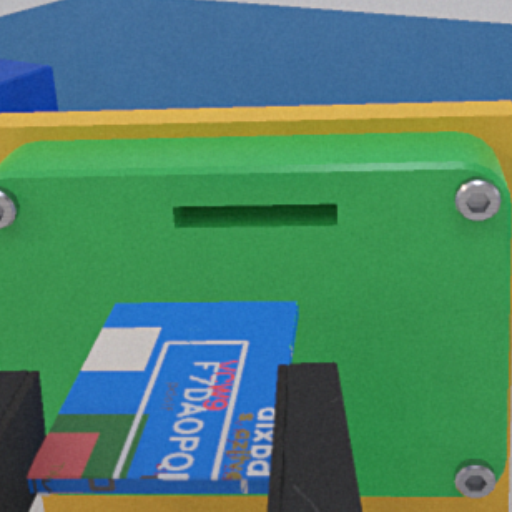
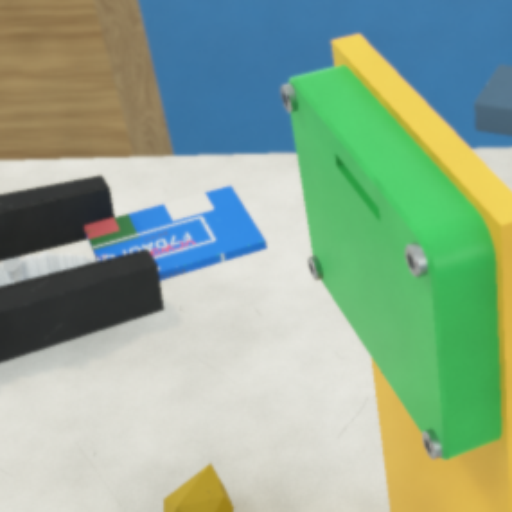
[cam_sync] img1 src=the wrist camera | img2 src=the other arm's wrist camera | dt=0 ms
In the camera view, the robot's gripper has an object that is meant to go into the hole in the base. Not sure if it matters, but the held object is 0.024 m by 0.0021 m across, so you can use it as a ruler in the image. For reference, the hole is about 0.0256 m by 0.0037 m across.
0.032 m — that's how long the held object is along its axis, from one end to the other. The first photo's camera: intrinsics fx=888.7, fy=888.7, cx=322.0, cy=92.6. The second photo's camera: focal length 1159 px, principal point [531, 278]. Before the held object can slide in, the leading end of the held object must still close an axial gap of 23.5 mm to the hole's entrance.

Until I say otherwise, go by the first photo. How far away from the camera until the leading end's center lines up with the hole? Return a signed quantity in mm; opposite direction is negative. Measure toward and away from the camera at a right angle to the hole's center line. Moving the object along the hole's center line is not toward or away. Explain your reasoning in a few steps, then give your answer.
The first photo: leading end at [207, 308], hole at [255, 216]
The second photo: leading end at [249, 215], hole at [356, 186]
Let g be the gap along the axis, d the offset away from the first photo's camera, and s the offset to the right in the first photo
s ≈ -2.6 mm
In the first photo it looks 13.2 mm out along the axis: 0.45 g + 0.89 d + 0.02 s = 13.2
In the second photo it looks 23.7 mm out along the axis: 0.97 g + 0.21 d - 0.15 s = 23.7
Solving: g = 23.4 mm, d = 3.1 mm
So: -3.1
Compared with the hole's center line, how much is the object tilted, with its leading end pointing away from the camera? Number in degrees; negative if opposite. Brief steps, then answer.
If it were straight, the object would be seen about 33° from end-on
It's seen about 33° from end-on
Its tail end leans 33 - 33 = 0°
So: 0
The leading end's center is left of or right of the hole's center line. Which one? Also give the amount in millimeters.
left, 2.6 mm
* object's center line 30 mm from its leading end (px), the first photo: [152, 471]
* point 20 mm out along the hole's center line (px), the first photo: [235, 281]
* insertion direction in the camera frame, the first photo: [0.06, -0.31, 0.95]
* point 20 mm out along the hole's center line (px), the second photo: [268, 211]
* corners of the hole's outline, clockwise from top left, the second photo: [334, 152], [378, 208], [380, 222], [336, 166]
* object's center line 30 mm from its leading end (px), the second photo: [106, 256]
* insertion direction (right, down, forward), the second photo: [0.88, -0.30, 0.37]
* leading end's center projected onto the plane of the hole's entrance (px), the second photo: [351, 186]
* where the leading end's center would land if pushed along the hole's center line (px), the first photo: [233, 227]
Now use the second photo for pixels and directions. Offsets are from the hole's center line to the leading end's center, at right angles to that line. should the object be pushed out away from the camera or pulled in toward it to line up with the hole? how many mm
pulled in toward the camera, 3.9 mm
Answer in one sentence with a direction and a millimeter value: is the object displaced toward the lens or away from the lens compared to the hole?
It is displaced 3.9 mm away from the lens.
